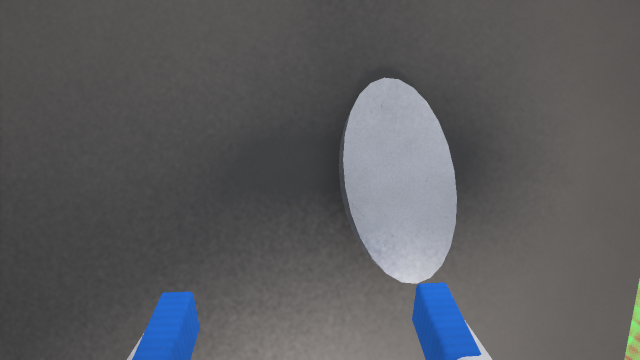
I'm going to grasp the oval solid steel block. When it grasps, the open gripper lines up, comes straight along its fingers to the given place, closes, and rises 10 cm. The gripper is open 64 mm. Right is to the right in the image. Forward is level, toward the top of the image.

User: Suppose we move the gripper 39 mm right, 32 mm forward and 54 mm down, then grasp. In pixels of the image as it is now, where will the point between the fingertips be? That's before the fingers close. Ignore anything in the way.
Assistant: (393, 200)

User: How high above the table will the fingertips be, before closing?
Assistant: 10 mm

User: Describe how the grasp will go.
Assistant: It's held firmly, and lifts cleanly.
